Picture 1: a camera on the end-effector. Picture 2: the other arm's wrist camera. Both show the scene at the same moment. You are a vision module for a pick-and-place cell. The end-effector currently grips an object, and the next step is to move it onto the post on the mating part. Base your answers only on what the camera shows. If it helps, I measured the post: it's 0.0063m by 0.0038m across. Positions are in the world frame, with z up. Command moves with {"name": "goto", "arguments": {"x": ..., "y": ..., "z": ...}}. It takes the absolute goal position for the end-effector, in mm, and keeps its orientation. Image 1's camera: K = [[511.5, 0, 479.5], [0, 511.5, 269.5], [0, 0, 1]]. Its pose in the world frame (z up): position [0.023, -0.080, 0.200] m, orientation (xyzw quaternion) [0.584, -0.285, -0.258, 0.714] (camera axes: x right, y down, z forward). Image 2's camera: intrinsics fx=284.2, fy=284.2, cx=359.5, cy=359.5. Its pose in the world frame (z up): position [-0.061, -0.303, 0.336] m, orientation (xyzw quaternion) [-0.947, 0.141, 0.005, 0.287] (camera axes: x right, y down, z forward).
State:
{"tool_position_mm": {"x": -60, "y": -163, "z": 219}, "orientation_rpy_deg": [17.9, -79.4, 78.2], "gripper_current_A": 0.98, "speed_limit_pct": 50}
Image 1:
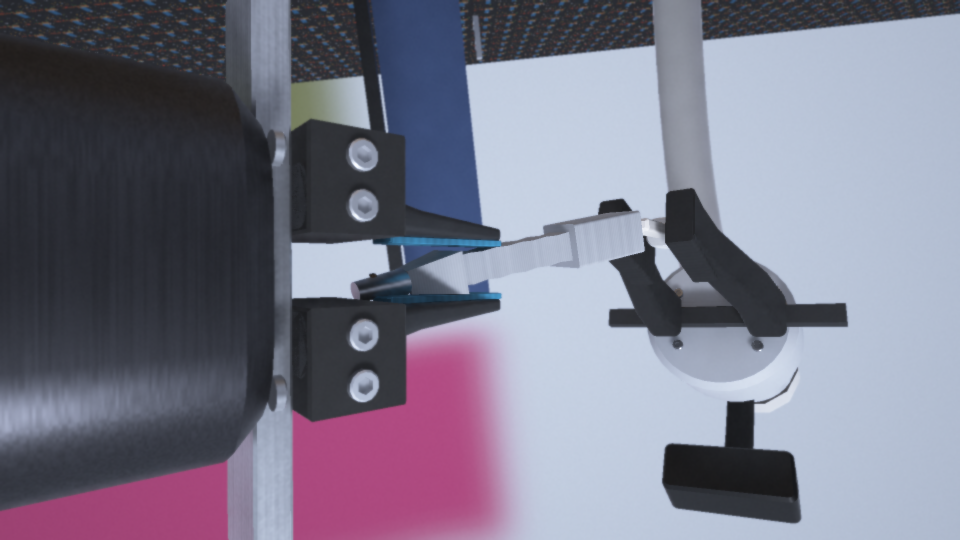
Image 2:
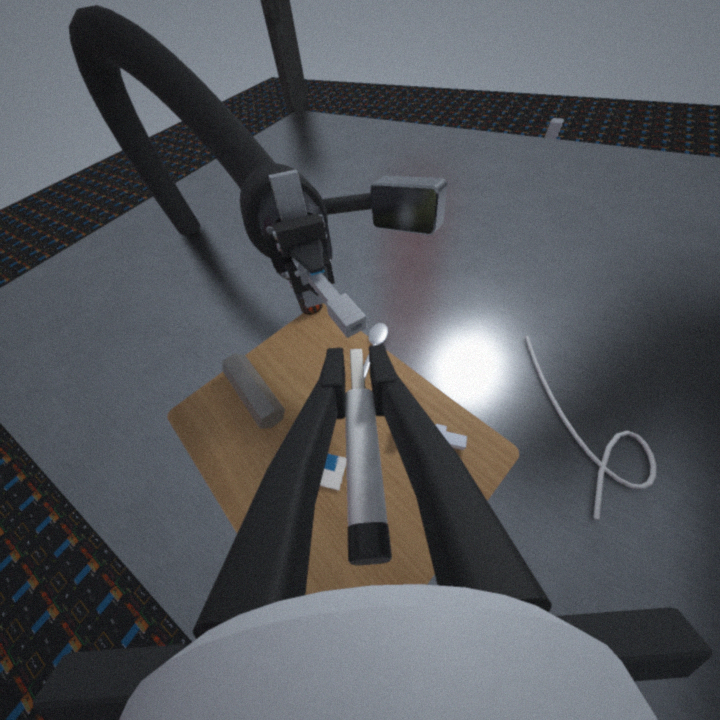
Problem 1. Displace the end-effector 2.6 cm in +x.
{"name": "goto", "arguments": {"x": -34, "y": -163, "z": 219}}
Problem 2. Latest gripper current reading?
0.98 A
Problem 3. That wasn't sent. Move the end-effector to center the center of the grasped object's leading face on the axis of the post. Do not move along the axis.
{"name": "goto", "arguments": {"x": -61, "y": -163, "z": 216}}
